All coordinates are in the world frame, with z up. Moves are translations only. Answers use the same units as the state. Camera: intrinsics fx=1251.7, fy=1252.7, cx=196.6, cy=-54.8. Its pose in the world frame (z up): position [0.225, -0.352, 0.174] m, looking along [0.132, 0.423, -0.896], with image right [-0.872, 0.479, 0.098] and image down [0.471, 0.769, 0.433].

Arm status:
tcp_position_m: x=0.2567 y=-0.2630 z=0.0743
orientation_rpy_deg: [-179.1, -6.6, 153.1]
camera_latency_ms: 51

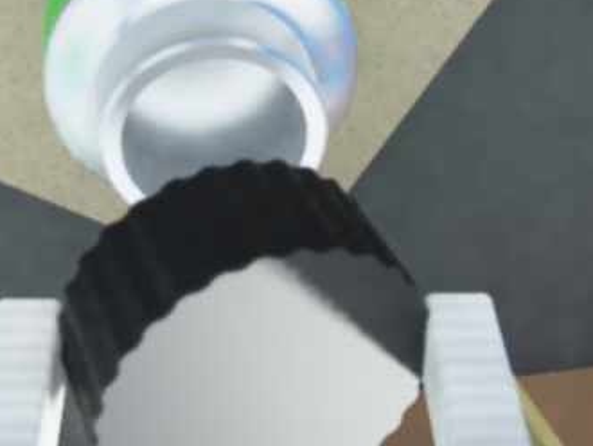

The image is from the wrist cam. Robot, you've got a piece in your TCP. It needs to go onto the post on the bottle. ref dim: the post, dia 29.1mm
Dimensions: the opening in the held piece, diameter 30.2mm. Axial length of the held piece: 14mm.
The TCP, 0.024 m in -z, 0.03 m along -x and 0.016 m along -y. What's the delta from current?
x=-0.0300 y=-0.0160 z=-0.0240

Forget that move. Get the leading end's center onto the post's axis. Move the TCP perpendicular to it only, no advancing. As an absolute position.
x=0.2537 y=-0.2632 z=0.0743

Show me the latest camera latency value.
51 ms
